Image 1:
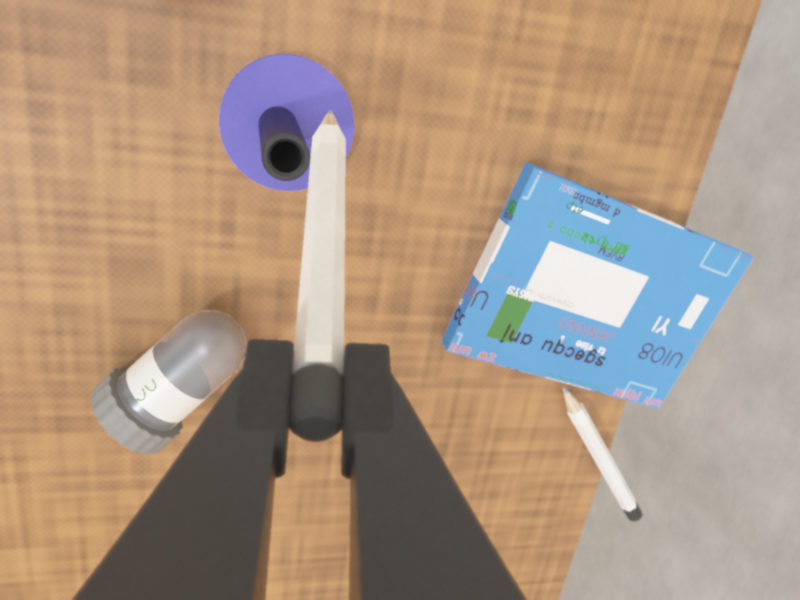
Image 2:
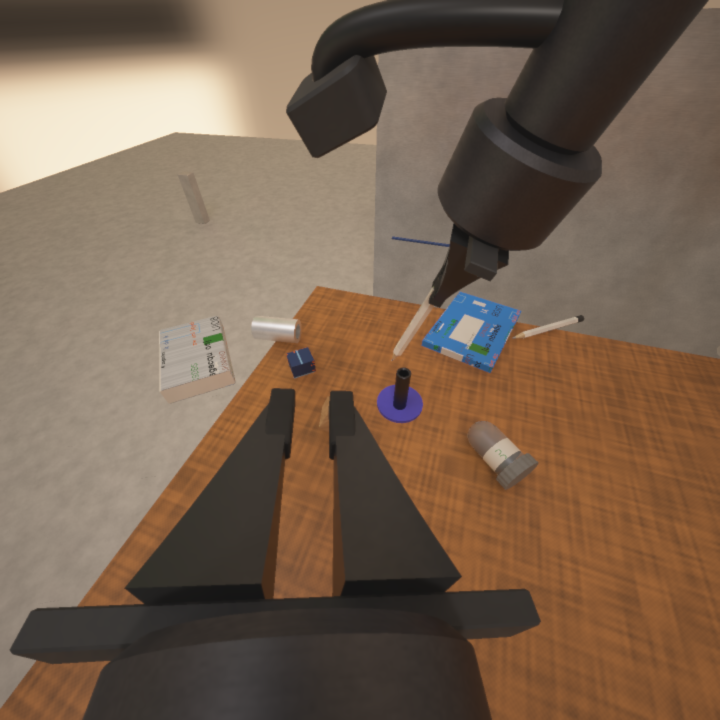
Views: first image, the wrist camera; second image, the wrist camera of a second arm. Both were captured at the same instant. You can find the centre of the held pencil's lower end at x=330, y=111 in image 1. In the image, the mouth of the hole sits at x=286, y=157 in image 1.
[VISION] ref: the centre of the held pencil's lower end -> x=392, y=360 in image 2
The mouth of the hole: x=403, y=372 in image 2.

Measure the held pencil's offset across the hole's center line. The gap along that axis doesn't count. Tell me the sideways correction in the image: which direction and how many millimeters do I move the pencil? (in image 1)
Left, 12.7 mm
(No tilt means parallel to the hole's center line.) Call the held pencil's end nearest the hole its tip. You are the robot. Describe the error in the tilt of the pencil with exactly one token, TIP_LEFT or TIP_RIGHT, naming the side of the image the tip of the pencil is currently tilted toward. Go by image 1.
TIP_RIGHT
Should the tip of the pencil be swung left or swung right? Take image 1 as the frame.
It should be swung left.
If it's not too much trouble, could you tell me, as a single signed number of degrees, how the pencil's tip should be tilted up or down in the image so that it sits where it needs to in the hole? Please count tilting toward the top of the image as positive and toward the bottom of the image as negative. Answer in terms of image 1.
-17°
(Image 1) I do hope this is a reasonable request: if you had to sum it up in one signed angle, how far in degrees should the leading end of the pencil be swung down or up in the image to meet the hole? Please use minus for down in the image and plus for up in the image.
-17°
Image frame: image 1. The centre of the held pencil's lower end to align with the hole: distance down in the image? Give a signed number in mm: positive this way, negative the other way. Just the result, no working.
12.0
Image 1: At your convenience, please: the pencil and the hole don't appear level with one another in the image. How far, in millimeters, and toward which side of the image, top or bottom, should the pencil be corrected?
Toward the bottom, 12.0 mm
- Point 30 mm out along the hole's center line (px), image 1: x=293, y=186
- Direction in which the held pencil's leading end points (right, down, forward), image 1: [-0.06, -0.68, 0.73]
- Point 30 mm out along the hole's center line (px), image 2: x=407, y=348
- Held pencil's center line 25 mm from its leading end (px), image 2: x=401, y=345
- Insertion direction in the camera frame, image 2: [0.02, 0.68, 0.73]
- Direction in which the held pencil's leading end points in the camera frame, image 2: [-0.24, 0.50, 0.83]
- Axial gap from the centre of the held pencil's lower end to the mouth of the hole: 0.3 mm
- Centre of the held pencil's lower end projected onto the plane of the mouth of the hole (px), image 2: x=391, y=360
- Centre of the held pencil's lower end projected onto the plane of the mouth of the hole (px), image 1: x=330, y=111
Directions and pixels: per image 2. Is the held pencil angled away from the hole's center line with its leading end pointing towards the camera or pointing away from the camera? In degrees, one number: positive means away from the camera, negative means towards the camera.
9
